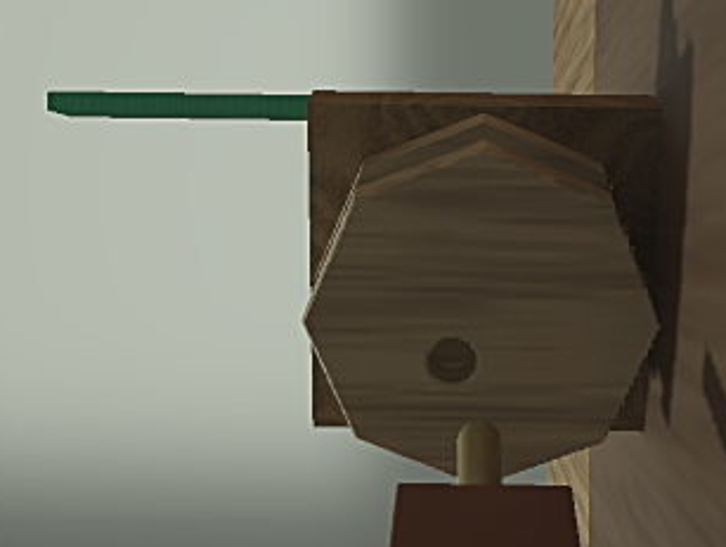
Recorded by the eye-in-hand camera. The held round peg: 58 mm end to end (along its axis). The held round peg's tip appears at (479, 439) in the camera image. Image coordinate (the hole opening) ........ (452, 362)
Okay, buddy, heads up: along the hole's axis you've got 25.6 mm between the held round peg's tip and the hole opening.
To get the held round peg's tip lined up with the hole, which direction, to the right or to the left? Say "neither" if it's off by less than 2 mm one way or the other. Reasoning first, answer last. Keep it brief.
Tip at (479, 439), hole at (452, 362)
Gap along the axis ≈ 25.6 mm
Pushed straight in, it lands at (479, 363)
Its miss has a component of 26.7 px to the right
Scale that way ≈ 6.66 px/mm
Offset = 26.7 / 6.66 = 4.0 mm
=> Left

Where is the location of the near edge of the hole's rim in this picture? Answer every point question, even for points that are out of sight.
(452, 339)

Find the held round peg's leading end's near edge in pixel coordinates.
(479, 420)

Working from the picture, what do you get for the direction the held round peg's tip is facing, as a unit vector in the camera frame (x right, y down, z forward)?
[0.00, -0.28, 0.96]

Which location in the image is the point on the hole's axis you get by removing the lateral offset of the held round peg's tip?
(449, 438)

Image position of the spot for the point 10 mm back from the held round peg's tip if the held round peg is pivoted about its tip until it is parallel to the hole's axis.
(479, 474)

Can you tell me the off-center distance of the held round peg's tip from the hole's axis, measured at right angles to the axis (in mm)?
4.0
